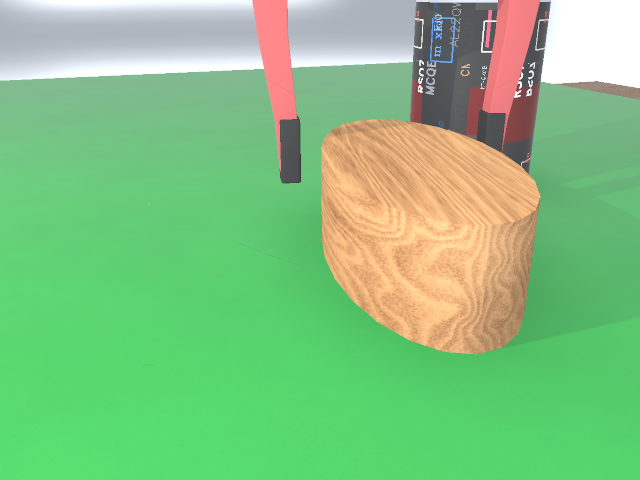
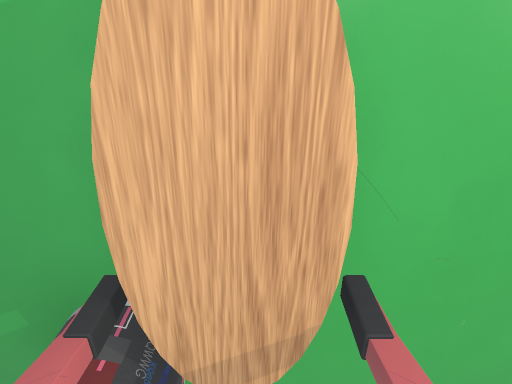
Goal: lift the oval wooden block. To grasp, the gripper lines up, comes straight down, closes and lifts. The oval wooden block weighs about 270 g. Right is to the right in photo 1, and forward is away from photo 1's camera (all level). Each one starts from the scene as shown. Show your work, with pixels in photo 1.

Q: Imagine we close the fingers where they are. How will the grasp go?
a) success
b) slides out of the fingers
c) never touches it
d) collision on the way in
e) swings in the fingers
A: Open fingertips: [300, 179] and [477, 171]
Their height above the table: 25 mm
Way in: clear.
The fingers overlap it by 20 mm from their tips.
Width at the pads: 69 mm
Once gripped, the pads press on it about 10° from head-on.
Weight: about 270 g
Center of mass: [412, 206], 41 mm horizontally from the middle of where it's gripped
The pads can hold that.
Answer: a

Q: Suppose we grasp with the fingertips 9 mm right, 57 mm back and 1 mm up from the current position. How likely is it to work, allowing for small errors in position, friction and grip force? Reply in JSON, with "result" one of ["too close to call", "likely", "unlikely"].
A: Open fingertips: [316, 216] and [529, 205]
Their height above the table: 26 mm
Way in: clear.
The fingers overlap it by 19 mm from their tips.
Width at the pads: 75 mm
Once gripped, the pads press on it head-on.
Weight: about 270 g
Center of mass: [412, 206], 16 mm horizontally from the middle of where it's gripped
The pads can hold that.
Answer: {"result": "likely"}

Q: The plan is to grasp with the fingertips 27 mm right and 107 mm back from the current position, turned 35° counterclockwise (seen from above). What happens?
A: Open fingertips: [417, 306] and [566, 229]
Their height above the table: 25 mm
Way in: clear.
The fingers overlap it by 20 mm from their tips.
They meet a corner or a slope.
That's too steep for friction to hold.
Answer: It slips out as the fingers close.

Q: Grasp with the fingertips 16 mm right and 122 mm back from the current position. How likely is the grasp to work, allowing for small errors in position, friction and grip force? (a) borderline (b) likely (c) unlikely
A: Open fingertips: [338, 291] and [616, 272]
Their height above the table: 25 mm
Way in: clear.
The fingers overlap it by 20 mm from their tips.
They meet a corner or a slope.
That's too steep for friction to hold.
Answer: c

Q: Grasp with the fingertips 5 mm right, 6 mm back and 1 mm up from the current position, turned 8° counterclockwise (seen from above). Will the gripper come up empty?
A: Open fingertips: [312, 185] and [484, 170]
Their height above the table: 25 mm
Way in: clear.
The fingers overlap it by 19 mm from their tips.
Width at the pads: 72 mm
Once gripped, the pads press on it about 10° from head-on.
Weight: about 270 g
Center of mass: [412, 206], 33 mm horizontally from the middle of where it's gripped
The pads can hold that.
Answer: No
